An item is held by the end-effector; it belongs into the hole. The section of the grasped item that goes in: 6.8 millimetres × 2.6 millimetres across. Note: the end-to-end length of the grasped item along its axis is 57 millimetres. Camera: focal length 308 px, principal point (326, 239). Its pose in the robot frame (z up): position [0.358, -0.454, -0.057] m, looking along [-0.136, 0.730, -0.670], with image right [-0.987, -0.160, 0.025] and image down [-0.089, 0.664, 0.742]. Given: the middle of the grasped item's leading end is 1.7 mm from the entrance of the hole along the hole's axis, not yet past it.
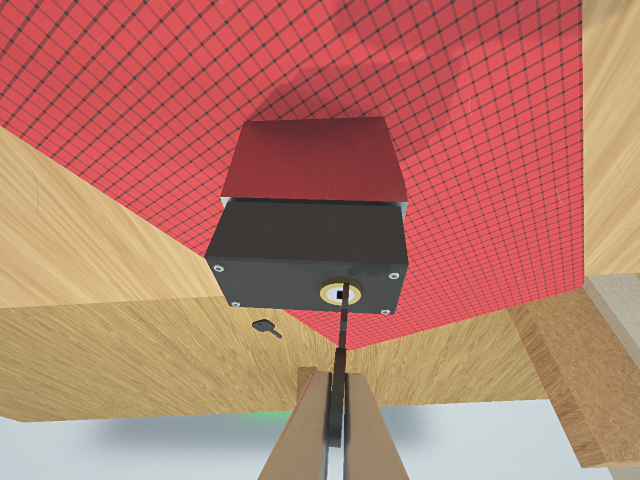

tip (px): (346, 284)
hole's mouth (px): (340, 294)
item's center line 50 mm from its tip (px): (336, 416)
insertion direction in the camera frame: [0.07, -0.74, 0.67]
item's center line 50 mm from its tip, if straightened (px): (342, 417)
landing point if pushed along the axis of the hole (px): (346, 280)
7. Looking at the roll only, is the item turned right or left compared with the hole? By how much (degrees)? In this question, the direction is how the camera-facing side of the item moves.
Unclear from this view: probably between 26 deg left and 3 deg right. I'd look again from closer, or from another side.
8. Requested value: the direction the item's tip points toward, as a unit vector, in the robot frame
[-0.13, -0.01, -0.99]
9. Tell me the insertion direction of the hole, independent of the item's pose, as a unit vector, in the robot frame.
[-0.09, -0.02, -1.00]
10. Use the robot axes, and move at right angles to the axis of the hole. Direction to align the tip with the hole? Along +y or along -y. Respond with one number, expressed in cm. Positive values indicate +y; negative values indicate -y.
1.2
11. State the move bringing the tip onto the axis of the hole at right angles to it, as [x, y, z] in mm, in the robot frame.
[0.4, 11.7, -0.2]
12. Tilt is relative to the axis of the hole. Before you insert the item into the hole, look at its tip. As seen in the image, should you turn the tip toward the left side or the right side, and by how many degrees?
The left side, 2 degrees
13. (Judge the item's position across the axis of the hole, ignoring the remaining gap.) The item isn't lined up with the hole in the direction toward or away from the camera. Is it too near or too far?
Too near
